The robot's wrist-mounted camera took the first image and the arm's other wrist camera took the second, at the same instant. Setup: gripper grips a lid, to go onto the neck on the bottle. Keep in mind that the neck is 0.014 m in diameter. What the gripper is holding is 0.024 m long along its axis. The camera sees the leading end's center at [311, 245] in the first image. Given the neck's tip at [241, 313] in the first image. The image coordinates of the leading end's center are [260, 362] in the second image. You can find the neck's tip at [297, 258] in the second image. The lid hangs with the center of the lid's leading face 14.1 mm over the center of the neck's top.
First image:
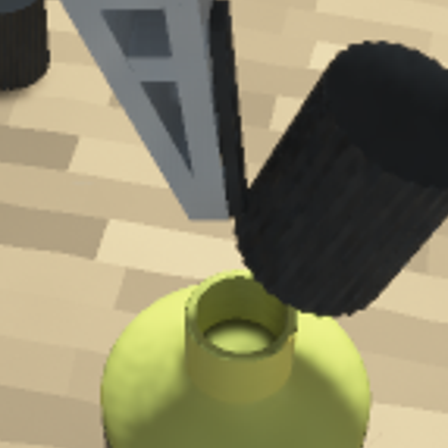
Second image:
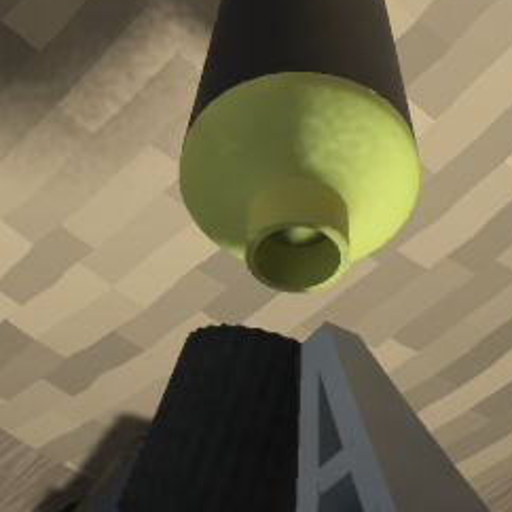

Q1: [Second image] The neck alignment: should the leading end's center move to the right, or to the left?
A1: right
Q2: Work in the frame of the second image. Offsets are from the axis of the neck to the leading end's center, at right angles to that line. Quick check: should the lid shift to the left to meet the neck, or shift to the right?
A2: It should shift to the right.
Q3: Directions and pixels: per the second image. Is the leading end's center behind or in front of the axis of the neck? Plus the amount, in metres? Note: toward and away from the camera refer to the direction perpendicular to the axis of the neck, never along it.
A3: 0.0062 m behind
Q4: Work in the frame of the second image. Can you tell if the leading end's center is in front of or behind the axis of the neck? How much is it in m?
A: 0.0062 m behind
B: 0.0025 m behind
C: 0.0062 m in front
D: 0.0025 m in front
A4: A
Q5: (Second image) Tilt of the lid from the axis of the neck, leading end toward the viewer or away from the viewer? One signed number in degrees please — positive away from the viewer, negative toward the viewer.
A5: -15
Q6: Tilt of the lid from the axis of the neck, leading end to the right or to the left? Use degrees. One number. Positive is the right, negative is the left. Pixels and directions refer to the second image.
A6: 12
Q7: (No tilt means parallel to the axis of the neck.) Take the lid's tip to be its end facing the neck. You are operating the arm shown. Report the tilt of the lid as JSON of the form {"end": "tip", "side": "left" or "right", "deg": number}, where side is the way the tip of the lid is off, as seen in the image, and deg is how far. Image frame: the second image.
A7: {"end": "tip", "side": "right", "deg": 12}
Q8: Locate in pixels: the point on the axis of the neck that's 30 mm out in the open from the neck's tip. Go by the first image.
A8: [255, 143]
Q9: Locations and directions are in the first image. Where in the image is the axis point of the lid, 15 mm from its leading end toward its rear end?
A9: [369, 167]
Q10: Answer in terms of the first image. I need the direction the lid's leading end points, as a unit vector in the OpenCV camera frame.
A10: [-0.45, 0.53, 0.72]
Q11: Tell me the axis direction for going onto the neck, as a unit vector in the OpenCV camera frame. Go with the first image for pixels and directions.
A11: [-0.14, 0.61, 0.78]
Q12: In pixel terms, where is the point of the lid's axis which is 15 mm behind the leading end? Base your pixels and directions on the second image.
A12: [225, 464]
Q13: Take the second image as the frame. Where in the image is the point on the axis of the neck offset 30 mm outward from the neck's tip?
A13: [292, 432]
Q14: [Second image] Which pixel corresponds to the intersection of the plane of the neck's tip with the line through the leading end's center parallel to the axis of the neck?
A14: [266, 289]
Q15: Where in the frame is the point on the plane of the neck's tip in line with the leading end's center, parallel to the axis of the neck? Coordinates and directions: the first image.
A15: [301, 317]
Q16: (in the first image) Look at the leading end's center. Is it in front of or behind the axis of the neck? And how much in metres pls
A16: 0.0003 m behind
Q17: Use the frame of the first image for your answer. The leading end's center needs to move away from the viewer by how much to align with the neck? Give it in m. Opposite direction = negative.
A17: -0.0003
